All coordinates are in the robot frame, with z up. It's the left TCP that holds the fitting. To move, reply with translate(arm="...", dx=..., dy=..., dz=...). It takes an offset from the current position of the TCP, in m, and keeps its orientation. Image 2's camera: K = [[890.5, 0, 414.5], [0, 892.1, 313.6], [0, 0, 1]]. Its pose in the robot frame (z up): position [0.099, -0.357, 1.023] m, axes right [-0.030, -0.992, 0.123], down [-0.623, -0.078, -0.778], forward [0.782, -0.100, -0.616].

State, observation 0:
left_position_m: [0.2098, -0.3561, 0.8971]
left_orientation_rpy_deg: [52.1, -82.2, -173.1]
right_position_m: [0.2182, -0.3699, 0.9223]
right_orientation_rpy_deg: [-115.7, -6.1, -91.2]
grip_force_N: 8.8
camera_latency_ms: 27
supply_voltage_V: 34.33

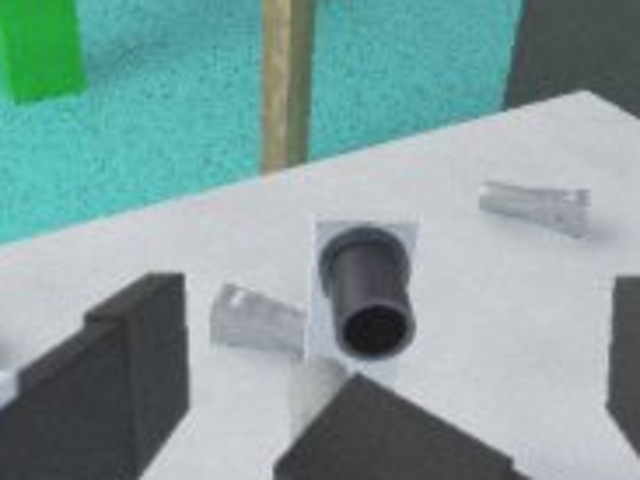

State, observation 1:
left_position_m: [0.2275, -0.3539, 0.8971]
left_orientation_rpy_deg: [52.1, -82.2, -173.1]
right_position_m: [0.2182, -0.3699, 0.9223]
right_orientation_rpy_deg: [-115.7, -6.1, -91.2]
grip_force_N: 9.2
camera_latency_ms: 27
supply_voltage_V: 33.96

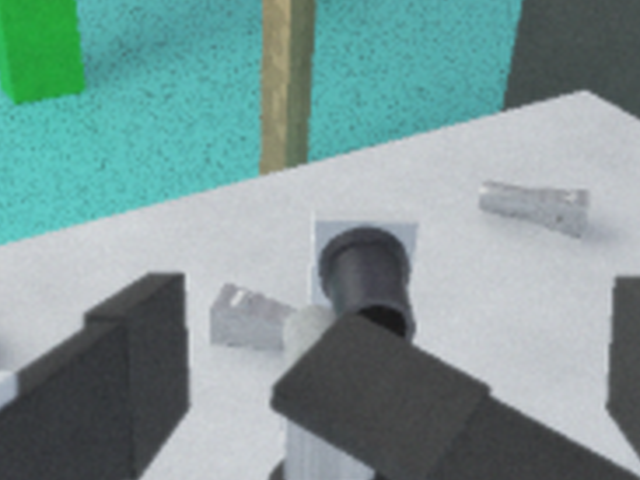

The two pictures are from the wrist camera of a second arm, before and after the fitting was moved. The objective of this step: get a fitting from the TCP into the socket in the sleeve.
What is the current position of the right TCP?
[0.2182, -0.3699, 0.9223]
